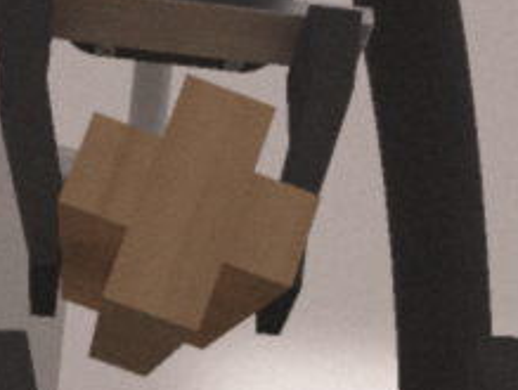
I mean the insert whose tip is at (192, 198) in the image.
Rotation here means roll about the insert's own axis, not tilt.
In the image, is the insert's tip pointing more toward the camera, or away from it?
toward
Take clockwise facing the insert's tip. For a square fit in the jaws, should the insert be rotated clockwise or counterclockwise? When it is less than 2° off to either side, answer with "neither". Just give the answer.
counterclockwise
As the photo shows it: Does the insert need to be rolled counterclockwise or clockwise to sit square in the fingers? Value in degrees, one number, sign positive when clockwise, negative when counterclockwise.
-15
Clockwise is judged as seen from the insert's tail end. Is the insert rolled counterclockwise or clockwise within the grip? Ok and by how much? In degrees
15° counterclockwise
